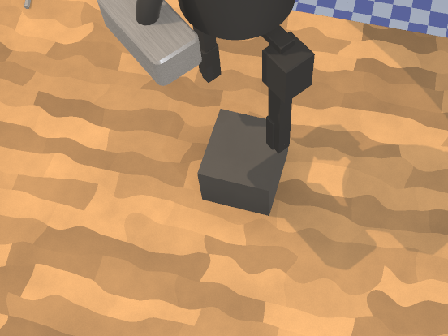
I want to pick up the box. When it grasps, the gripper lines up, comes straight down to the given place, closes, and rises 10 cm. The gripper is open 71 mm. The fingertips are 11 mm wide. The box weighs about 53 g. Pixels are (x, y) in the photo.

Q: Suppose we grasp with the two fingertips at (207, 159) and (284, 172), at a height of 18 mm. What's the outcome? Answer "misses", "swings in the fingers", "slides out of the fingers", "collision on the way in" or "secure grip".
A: secure grip
